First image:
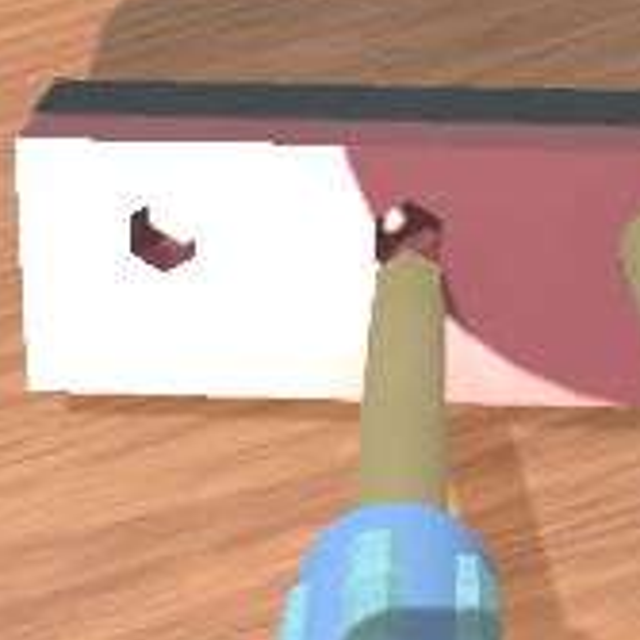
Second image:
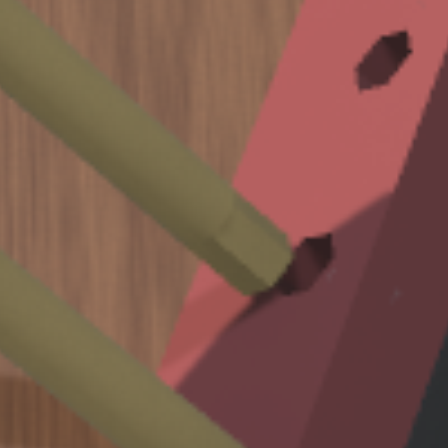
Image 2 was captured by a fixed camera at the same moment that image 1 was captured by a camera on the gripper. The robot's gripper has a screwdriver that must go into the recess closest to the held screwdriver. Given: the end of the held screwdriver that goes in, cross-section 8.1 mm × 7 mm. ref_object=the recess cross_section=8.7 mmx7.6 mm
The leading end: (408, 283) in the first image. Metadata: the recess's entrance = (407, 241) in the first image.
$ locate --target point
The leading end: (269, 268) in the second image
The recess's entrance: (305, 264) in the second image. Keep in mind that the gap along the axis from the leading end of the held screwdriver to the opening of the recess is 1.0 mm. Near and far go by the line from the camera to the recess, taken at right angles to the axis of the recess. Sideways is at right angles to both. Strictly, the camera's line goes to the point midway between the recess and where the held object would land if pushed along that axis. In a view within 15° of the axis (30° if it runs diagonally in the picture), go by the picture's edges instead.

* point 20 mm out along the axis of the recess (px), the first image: (409, 290)
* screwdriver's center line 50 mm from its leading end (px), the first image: (402, 444)
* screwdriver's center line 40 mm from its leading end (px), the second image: (12, 47)
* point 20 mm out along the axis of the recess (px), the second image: (180, 158)
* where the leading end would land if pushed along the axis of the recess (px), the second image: (275, 274)
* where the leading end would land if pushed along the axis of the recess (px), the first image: (408, 281)
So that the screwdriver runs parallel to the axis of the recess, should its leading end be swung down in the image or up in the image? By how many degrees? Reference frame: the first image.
down, 1°
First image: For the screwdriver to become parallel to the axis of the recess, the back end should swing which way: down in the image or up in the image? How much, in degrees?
up, 1°
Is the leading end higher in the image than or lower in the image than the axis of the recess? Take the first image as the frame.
lower
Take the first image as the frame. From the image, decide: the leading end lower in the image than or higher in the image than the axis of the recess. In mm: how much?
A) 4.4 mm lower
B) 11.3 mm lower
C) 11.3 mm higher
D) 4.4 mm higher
A
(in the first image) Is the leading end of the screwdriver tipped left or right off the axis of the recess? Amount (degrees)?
right, 1°
